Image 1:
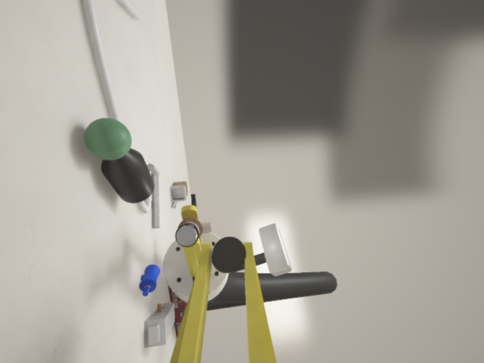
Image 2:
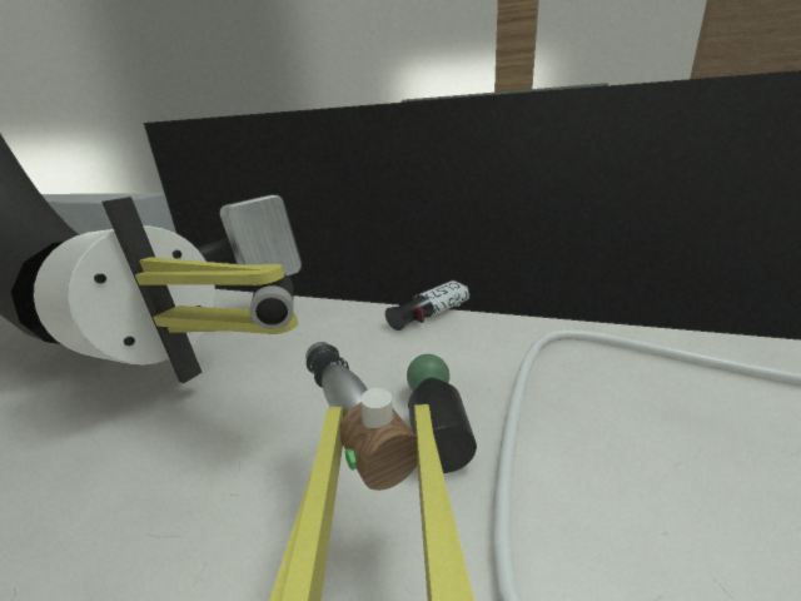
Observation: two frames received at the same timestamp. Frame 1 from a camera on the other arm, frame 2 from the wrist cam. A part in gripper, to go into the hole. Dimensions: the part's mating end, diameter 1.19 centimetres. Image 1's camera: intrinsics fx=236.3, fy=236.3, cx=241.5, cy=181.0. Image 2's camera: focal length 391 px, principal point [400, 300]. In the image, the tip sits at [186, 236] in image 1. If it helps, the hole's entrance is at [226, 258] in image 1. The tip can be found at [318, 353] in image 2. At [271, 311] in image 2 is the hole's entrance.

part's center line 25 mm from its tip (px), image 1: [188, 232]
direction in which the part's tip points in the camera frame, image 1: [0.17, -0.13, -0.98]
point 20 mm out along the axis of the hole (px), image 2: [269, 336]
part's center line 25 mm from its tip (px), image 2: [340, 385]
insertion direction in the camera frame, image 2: [-0.24, -0.41, 0.88]
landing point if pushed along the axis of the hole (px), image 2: [318, 351]
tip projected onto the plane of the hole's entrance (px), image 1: [186, 235]

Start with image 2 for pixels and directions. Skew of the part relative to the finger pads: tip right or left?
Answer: left

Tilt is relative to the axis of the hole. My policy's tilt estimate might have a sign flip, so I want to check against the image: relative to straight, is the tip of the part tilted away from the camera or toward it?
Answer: The tip is tilted away from the camera.

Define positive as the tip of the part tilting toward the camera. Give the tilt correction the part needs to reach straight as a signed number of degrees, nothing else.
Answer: 2

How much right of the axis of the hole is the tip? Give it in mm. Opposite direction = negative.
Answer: 18.4

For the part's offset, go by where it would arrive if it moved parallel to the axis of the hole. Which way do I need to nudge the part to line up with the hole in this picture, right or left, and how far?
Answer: Left, 18.4 mm

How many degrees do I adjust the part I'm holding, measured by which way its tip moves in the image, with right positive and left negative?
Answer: 15°

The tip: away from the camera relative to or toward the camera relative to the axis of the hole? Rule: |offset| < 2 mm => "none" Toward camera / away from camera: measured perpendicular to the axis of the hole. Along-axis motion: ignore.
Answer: away

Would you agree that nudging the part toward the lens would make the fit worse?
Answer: No

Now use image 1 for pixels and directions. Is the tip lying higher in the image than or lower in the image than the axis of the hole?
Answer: higher

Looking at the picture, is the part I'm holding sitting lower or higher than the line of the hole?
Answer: higher
